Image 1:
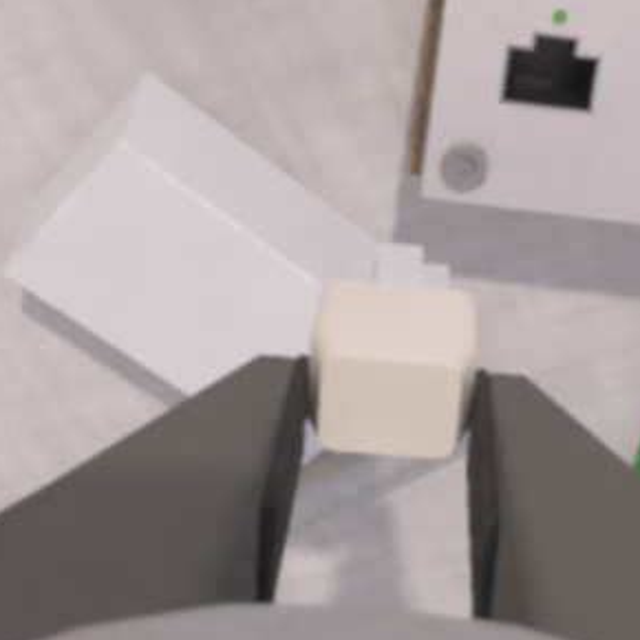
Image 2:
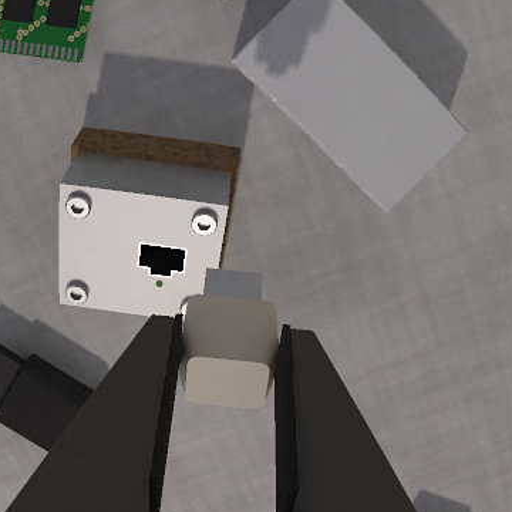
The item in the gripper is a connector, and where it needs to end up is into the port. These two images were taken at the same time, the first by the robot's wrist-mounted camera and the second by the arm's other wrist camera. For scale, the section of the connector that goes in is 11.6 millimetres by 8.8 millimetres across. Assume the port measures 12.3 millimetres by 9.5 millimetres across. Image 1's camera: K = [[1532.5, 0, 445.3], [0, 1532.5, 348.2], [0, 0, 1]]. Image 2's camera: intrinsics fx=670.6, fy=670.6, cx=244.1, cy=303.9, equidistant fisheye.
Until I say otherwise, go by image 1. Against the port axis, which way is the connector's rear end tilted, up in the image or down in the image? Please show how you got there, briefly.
Leading end at [398, 286]
30 mm back along its center line: [390, 395]
If it were straight, that would be at [390, 376]
The difference has a component of 18.8 px down in the image
At about 9.17 px/mm, that's 18.8 / 9.17 = 2.1 mm
Its rear end leans asin(2.1 / 30) = 4° that way, so its leading end points up in the image
=> Down

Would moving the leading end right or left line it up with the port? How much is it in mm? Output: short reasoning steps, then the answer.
Leading end at [398, 286], port at [550, 79]
Gap along the axis ≈ 36.8 mm
Pushed straight in, it lands at [404, 207]
Its miss has a component of 144.6 px left
Scale that way ≈ 7.13 px/mm
Offset = 144.6 / 7.13 = 20.3 mm
=> Right, 20.3 mm

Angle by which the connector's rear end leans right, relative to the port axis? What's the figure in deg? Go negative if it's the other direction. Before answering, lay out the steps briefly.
Leading end at [398, 286]
30 mm back along its center line: [390, 395]
If it were straight, that would be at [390, 376]
The difference has a component of 1.0 px left
At about 9.85 px/mm, that's 1.0 / 9.85 = 0.1 mm
Its rear end leans asin(0.1 / 30) = 0° that way
=> 0

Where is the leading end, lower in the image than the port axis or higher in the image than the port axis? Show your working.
Leading end at [398, 286], port at [550, 79]
Gap along the axis ≈ 36.8 mm
Pushed straight in, it lands at [404, 207]
Its miss has a component of 127.8 px down in the image
Scale that way ≈ 7.02 px/mm
Offset = 127.8 / 7.02 = 18.2 mm
=> Lower

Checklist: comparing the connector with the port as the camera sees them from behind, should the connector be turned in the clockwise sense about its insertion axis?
Yes

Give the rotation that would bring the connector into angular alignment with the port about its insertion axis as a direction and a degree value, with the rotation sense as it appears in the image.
clockwise 3 deg

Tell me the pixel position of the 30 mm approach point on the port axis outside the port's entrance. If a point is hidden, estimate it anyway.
[567, 124]

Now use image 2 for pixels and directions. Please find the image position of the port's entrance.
[162, 257]

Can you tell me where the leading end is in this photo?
[232, 283]

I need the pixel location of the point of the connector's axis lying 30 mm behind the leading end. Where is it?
[227, 372]

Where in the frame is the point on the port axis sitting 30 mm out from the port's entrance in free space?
[146, 326]

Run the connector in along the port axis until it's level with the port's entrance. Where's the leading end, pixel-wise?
[237, 201]

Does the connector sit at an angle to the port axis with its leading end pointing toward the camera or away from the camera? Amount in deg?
Away, 4°

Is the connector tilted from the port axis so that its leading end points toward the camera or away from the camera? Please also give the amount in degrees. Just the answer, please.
Away, 4°
